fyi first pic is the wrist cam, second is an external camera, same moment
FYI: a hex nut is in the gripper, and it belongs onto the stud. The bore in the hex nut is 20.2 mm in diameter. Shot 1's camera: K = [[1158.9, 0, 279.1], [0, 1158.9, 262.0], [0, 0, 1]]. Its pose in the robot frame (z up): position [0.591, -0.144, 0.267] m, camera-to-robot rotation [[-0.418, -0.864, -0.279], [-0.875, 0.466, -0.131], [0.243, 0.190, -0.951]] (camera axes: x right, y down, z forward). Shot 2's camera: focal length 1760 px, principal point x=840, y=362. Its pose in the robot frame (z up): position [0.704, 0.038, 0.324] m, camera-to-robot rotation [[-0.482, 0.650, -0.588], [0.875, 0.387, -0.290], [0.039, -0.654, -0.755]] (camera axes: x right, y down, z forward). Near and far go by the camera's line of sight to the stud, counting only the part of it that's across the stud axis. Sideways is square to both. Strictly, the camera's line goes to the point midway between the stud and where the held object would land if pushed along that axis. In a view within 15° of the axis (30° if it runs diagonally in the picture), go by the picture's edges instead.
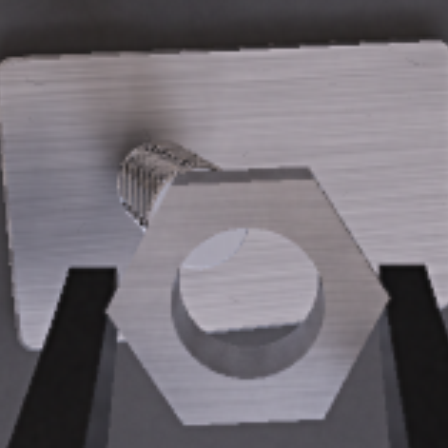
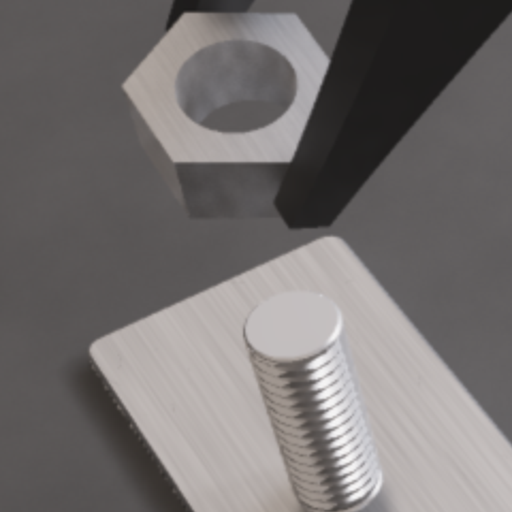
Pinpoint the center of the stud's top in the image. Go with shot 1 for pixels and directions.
x=200, y=218

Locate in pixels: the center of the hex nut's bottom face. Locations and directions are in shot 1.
x=248, y=279

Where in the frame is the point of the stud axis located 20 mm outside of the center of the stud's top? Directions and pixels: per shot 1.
x=221, y=236

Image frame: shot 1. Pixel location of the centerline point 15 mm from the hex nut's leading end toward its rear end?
x=248, y=301

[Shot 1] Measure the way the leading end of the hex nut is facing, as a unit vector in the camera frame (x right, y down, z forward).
[-0.02, -0.18, 0.98]

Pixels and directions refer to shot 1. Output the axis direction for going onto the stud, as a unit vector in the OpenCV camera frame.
[-0.24, -0.19, 0.95]

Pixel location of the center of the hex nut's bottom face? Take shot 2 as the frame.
x=249, y=144

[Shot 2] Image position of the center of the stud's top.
x=291, y=323

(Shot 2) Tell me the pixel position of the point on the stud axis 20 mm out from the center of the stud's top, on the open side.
x=271, y=253

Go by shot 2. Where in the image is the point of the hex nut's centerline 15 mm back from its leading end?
x=238, y=93

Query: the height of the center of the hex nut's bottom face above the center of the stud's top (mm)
49 mm

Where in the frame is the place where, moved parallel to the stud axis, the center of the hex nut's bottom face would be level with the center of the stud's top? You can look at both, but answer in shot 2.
x=301, y=326

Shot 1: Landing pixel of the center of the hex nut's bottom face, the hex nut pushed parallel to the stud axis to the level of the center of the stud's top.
x=191, y=225

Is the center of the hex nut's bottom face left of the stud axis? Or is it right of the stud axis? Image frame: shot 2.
Right

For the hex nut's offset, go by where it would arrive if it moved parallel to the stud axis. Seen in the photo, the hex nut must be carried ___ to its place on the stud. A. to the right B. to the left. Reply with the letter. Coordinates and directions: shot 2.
B

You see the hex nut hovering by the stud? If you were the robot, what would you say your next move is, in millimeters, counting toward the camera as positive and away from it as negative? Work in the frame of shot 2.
-1 mm

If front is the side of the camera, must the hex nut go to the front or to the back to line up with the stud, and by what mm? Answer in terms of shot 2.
To the back, 1 mm.

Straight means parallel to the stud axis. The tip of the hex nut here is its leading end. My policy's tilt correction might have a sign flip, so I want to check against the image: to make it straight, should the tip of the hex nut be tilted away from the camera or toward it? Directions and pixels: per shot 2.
The tip should be tilted toward the camera.

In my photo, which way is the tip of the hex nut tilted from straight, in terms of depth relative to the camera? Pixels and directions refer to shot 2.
Away from the camera
